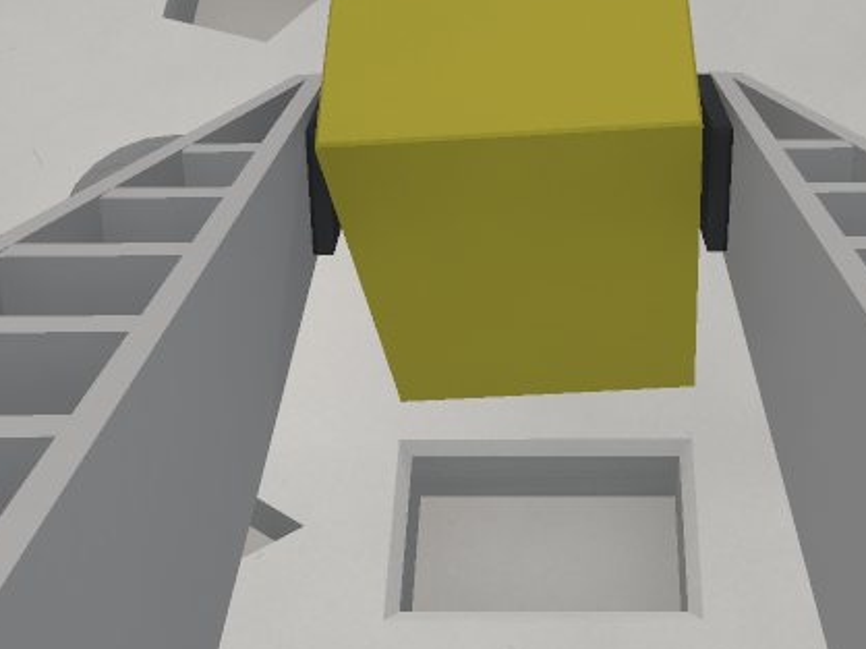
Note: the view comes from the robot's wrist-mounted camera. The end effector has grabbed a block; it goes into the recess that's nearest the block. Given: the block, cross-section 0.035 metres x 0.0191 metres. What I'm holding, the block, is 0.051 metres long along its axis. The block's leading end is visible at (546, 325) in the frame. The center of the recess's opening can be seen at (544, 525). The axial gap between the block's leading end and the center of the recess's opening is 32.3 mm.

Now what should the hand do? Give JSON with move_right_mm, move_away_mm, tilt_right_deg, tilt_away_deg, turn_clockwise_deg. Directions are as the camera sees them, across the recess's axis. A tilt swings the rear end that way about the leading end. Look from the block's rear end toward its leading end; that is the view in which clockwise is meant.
{"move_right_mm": -1.5, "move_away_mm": -11.7, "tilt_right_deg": 3, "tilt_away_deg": 2, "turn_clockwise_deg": 2}

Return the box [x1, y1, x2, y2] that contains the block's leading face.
[401, 251, 694, 403]

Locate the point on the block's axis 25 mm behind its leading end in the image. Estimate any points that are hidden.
(529, 210)

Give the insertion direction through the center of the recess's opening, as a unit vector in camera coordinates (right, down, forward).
[0.01, 0.64, 0.77]

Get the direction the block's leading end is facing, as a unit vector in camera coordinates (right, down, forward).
[0.06, 0.61, 0.79]

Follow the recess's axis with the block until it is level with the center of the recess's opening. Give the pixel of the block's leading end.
(551, 446)
